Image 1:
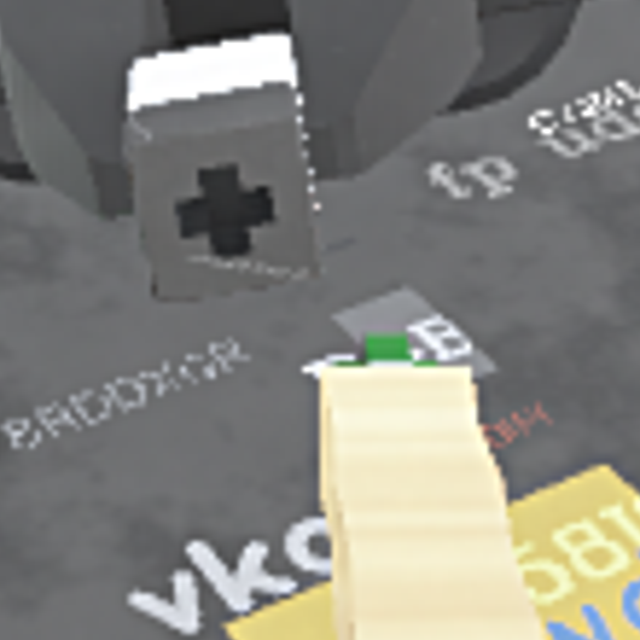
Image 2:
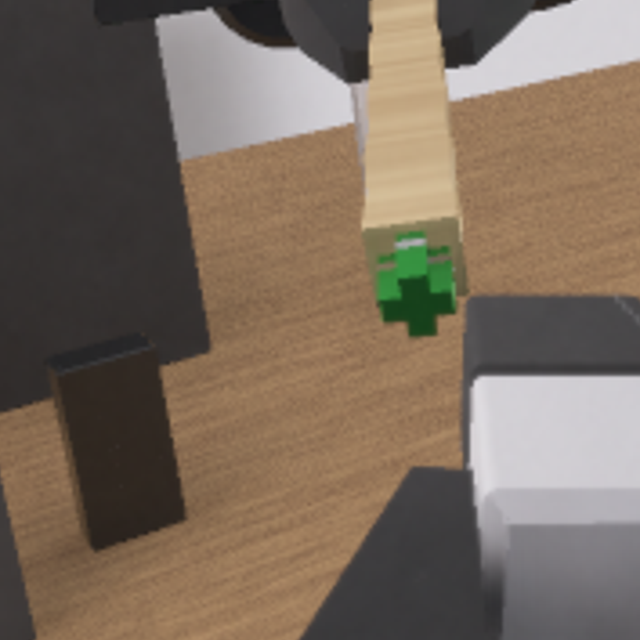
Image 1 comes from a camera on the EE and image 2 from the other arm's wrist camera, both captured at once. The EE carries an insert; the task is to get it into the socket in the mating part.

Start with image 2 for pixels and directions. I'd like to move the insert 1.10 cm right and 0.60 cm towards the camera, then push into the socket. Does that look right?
No. Roll the insert 10° counterclockwise, as seen from its back end. Then make that move, and guide it straight in.
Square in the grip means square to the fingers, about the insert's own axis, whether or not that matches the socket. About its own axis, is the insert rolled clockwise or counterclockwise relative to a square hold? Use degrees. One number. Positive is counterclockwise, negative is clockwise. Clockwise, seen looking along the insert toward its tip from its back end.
0
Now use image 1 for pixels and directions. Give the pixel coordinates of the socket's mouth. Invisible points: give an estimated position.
[225, 212]
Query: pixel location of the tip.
[383, 378]
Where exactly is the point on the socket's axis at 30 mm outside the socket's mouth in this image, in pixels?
[229, 371]
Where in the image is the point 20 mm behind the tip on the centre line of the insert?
[408, 512]
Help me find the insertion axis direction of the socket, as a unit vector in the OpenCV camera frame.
[0.01, -0.46, 0.89]
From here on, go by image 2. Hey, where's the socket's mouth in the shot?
[548, 365]
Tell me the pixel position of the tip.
[417, 307]
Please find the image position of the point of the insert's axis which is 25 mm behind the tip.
[413, 187]
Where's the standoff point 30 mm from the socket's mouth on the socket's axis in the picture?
[516, 192]
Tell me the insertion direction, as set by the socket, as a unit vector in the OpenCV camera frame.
[0.02, 0.46, -0.89]
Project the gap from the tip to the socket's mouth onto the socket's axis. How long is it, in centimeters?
1.98 cm
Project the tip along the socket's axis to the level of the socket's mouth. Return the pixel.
[422, 437]
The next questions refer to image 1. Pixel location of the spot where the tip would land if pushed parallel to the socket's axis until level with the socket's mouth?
[364, 274]
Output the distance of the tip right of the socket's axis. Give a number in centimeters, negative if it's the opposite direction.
1.06
